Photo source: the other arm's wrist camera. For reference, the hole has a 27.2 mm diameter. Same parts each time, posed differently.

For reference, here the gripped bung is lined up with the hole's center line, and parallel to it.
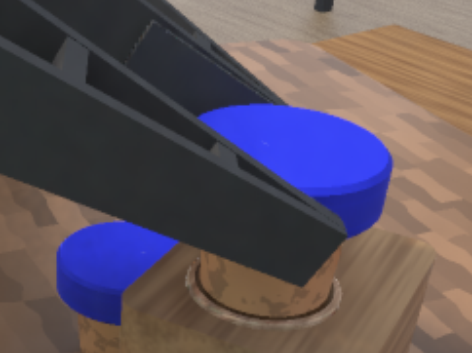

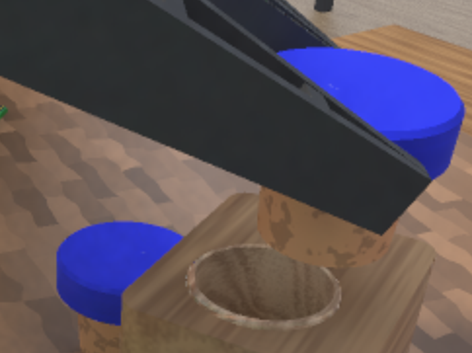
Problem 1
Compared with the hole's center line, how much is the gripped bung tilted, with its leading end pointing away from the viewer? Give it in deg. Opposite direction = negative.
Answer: 2

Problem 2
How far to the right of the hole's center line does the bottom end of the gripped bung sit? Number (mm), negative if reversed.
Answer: 9.4

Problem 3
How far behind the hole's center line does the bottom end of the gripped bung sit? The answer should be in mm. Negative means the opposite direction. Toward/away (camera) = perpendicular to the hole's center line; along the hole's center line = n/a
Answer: 3.6

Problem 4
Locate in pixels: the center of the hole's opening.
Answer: (264, 281)

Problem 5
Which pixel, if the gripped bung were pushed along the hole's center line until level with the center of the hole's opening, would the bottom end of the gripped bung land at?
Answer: (313, 280)

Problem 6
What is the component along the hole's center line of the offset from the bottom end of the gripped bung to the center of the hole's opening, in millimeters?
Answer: 10.6

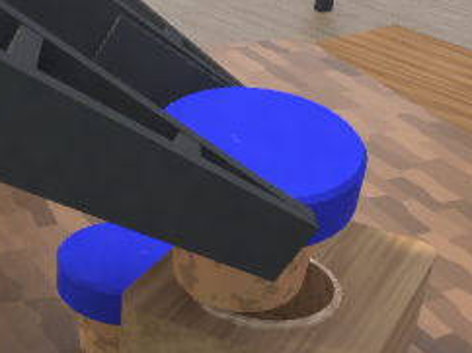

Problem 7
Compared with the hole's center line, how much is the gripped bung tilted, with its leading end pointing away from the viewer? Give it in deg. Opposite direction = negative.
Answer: 8

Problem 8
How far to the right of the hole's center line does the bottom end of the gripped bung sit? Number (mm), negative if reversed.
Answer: -5.4

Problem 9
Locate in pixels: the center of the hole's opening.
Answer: (264, 281)

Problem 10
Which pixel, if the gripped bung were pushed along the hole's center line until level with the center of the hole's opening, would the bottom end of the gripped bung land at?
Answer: (236, 279)

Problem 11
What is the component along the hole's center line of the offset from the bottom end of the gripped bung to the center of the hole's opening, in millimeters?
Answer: 2.4

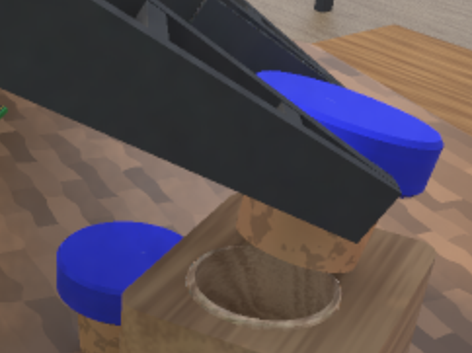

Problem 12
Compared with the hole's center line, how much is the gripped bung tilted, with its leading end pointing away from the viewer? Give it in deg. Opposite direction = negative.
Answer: -10

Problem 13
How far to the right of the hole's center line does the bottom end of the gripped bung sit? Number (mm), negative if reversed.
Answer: 4.8

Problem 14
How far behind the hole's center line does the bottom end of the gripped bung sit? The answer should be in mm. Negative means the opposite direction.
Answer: 9.8

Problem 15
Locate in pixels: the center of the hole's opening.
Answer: (264, 281)

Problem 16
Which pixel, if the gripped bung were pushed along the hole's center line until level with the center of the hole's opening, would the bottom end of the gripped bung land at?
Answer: (292, 261)

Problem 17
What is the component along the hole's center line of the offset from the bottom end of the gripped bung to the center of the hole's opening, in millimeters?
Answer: 4.0

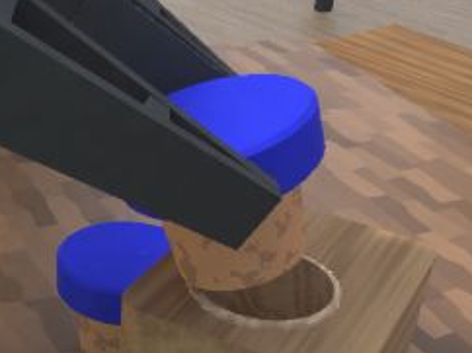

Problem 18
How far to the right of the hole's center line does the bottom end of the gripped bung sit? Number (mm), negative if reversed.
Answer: -5.0

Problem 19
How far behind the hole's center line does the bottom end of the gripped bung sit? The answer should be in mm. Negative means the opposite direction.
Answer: 2.1

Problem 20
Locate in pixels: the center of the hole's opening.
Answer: (264, 281)

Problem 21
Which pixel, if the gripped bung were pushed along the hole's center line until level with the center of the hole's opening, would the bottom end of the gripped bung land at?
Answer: (239, 272)

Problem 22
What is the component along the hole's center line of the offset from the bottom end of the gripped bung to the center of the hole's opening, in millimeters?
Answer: 4.2

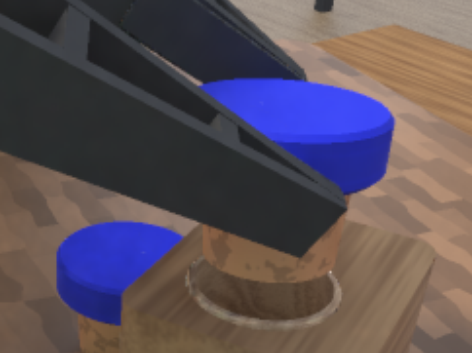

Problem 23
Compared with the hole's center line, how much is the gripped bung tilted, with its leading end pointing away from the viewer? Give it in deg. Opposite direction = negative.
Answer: -5

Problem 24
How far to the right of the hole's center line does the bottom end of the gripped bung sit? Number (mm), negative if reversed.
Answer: 0.0

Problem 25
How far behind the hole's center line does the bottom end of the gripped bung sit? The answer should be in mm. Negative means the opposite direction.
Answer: 0.0

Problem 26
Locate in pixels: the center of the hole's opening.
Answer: (264, 281)

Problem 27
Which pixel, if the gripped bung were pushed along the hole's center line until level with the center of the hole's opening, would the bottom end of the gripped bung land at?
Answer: (264, 281)

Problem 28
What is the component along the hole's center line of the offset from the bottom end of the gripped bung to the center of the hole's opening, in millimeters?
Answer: 6.0

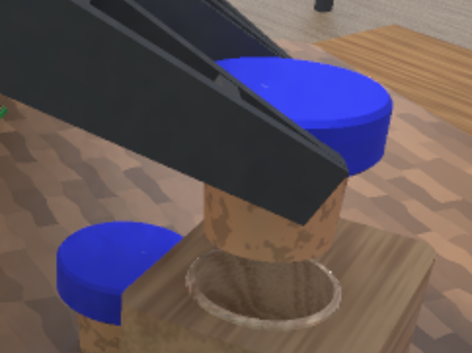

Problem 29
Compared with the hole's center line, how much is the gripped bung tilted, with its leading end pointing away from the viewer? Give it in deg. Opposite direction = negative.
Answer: -2

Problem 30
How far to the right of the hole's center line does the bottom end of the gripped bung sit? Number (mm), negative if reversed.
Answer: -0.8

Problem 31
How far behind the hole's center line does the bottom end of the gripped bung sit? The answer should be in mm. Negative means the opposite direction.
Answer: 5.8

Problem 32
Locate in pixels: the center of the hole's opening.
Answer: (264, 281)

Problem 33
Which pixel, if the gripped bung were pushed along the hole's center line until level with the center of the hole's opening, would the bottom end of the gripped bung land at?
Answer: (262, 266)

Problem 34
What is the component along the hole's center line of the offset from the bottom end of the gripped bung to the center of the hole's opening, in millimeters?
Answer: 7.6

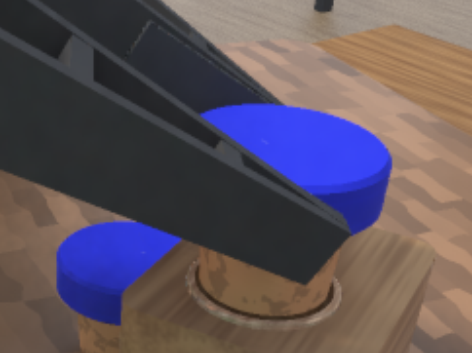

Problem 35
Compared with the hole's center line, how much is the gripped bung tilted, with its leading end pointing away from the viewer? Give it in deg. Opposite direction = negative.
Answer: 0

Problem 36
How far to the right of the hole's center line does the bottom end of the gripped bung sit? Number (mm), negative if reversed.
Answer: -0.2

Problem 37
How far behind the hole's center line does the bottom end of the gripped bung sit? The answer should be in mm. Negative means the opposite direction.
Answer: 0.0

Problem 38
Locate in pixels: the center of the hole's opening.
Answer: (264, 281)

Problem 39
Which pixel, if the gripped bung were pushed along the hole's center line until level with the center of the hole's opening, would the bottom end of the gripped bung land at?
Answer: (263, 281)

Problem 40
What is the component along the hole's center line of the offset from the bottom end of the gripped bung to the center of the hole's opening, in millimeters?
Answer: 0.3
